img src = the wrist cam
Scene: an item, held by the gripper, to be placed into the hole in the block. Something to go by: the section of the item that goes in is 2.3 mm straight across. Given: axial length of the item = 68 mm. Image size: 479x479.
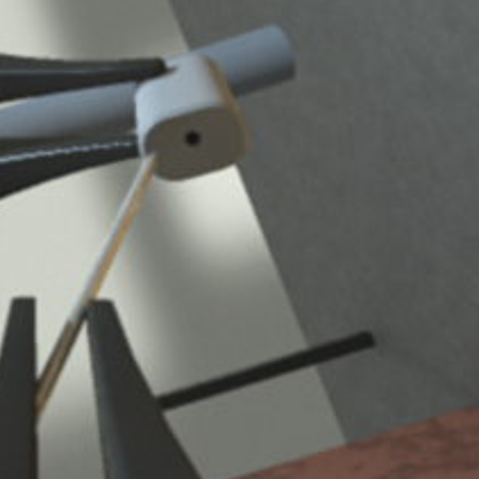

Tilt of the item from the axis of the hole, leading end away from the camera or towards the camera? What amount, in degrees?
7° towards
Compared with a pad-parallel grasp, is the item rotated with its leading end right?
Yes
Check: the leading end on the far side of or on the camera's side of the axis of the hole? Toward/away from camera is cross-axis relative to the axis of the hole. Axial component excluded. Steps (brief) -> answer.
Leading end at [155, 152], hole at [192, 139]
Gap along the axis ≈ 9.9 mm
Pushed straight in, it lands at [153, 133]
Its miss has a component of 12.3 px towards the camera
Scale that way ≈ 4.78 px/mm
Offset = 12.3 / 4.78 = 2.6 mm
So: Camera's side
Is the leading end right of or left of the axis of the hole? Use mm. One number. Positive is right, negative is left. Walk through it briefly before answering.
Leading end at [155, 152], hole at [192, 139]
Gap along the axis ≈ 9.9 mm
Pushed straight in, it lands at [153, 133]
Its miss has a component of 37.8 px left
Scale that way ≈ 5.2 px/mm
Offset = 37.8 / 5.2 = 7.3 mm
So: -7.3
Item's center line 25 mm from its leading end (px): [116, 234]
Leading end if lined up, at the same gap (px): [197, 159]
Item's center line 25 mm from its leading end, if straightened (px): [163, 215]
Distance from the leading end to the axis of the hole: 7.7 mm
